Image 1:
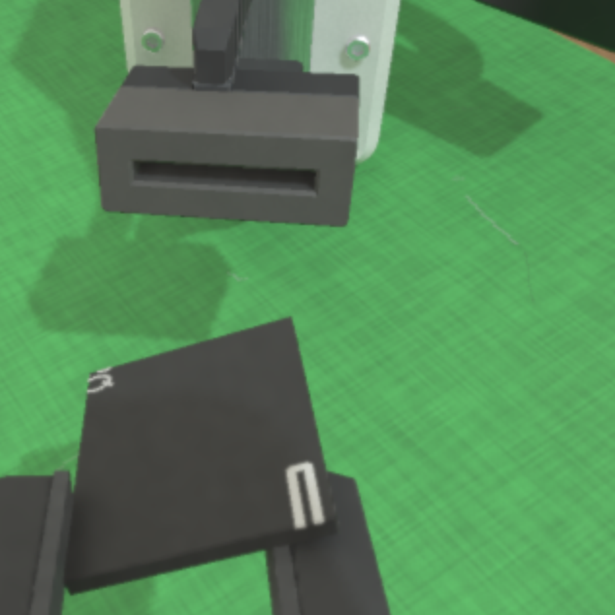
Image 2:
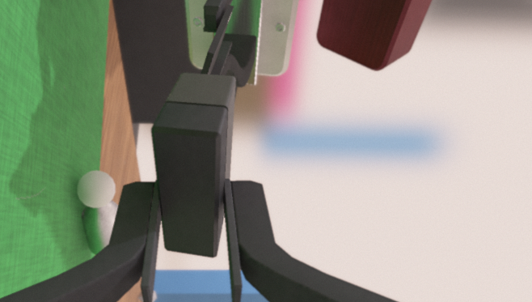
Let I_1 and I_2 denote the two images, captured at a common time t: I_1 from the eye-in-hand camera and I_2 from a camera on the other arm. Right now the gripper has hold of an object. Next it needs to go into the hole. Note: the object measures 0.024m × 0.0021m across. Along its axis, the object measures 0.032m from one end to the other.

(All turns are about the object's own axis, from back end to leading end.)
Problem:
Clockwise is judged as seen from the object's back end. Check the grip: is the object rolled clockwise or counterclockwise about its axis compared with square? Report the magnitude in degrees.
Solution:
Counterclockwise, 17 degrees
